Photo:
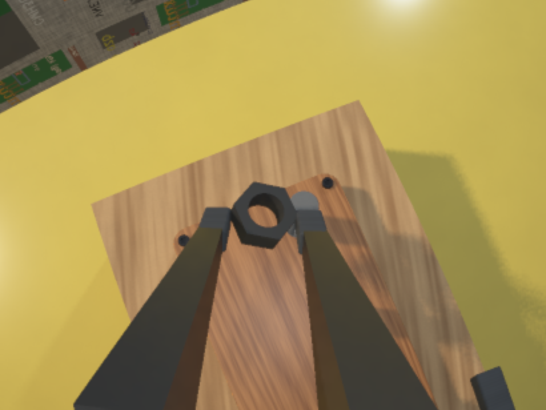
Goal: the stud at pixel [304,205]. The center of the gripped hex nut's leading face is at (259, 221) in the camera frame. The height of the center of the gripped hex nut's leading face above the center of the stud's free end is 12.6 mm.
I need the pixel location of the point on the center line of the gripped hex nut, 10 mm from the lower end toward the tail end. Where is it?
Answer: (266, 210)
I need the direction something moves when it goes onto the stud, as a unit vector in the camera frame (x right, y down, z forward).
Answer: [0.00, 0.25, 0.97]
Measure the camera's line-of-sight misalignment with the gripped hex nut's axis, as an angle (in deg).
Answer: 26
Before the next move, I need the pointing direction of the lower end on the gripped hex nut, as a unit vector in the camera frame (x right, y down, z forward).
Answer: [-0.21, 0.42, 0.88]
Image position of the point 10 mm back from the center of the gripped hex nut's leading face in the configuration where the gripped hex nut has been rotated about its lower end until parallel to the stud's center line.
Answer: (259, 215)
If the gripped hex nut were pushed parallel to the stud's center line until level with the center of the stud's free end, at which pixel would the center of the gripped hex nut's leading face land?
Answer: (259, 229)
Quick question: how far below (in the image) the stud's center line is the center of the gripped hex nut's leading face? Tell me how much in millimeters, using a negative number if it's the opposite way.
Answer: +9.1
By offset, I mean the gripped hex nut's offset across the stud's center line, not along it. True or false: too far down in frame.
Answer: True
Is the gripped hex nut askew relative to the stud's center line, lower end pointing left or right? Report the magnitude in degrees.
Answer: 12° left
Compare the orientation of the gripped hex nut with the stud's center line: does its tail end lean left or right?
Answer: Right
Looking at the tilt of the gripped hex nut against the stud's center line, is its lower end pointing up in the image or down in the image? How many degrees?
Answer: 11° down
